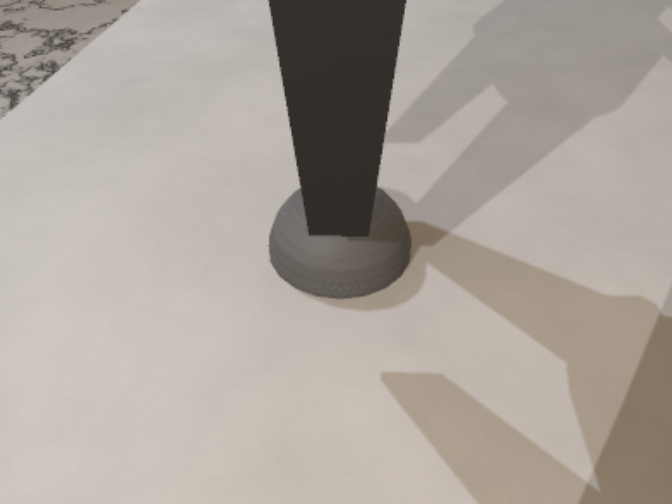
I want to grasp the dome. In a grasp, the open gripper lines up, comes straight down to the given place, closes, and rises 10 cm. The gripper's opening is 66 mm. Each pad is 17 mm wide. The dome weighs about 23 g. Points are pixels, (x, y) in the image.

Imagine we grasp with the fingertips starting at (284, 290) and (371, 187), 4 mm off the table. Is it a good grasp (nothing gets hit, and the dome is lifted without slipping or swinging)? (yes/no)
yes
